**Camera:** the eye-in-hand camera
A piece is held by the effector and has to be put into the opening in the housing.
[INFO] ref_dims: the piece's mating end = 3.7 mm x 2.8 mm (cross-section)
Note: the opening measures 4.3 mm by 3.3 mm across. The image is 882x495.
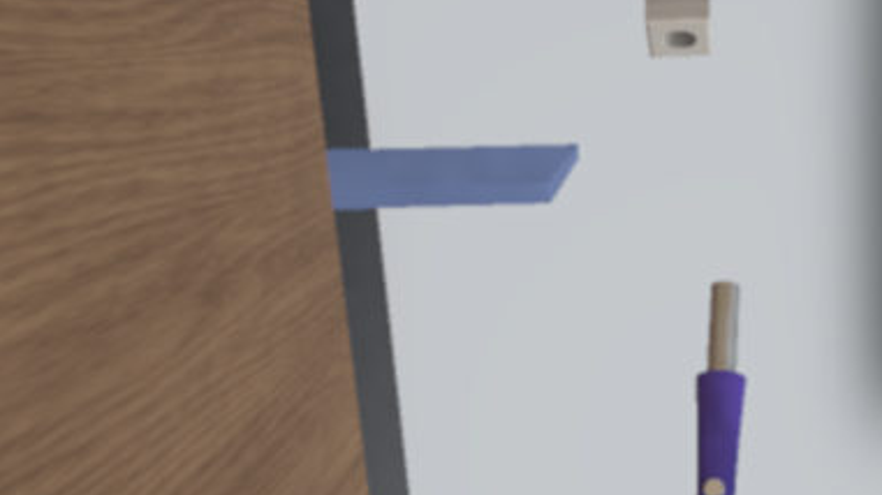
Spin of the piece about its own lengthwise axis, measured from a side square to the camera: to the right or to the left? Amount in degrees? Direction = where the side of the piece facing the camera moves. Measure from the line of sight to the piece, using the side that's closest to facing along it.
Unclear from this view: somewhere between 21° left and 9° right. I'd look again from closer, or from another side.

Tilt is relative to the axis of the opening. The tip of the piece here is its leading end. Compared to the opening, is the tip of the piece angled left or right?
Right.

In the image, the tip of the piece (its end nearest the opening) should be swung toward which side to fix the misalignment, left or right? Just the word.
left

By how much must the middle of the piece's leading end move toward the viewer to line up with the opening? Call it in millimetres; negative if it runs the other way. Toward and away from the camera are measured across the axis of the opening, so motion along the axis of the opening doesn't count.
+7

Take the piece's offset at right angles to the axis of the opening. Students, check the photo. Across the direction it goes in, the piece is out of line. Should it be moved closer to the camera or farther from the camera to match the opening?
Closer

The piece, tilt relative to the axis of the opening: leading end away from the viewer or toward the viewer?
Toward

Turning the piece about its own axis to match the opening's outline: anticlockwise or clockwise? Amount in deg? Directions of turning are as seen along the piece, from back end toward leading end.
Unclear from this view: somewhere between 6° clockwise and 23° anticlockwise. I'd look again from closer, or from another side.
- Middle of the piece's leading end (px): [725, 285]
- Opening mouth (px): [679, 40]
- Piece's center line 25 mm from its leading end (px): [716, 474]
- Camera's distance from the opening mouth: 16.8 cm
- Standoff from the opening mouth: 32 mm
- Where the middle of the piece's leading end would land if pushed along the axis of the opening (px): [719, 75]
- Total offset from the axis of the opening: 9 mm
